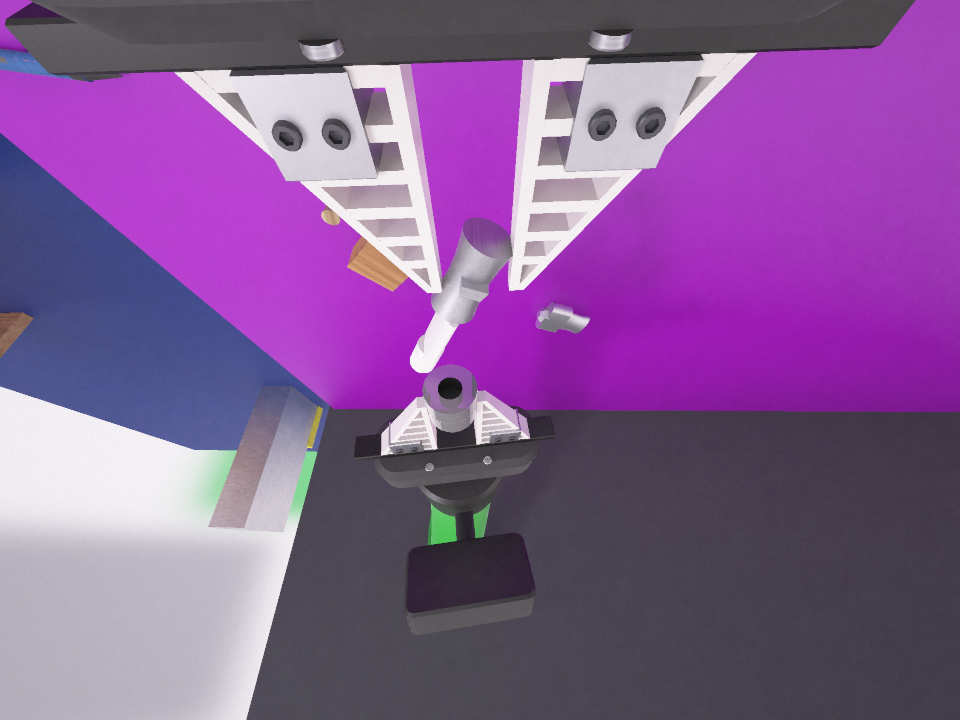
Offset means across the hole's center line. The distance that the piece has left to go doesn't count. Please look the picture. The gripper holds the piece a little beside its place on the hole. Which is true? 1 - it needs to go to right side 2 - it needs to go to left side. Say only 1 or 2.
1

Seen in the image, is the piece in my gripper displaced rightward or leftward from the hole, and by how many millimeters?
Leftward, 9.2 mm

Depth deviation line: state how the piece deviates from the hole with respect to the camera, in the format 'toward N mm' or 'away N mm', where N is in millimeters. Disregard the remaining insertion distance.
away 7.6 mm

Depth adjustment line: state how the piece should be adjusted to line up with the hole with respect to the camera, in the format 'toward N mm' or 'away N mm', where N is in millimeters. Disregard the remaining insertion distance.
toward 7.6 mm

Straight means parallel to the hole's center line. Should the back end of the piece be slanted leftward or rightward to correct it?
It should be slanted leftward.

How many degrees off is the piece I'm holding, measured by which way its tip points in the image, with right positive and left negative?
-22°

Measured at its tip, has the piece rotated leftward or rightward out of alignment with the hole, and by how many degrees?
Leftward, 22°
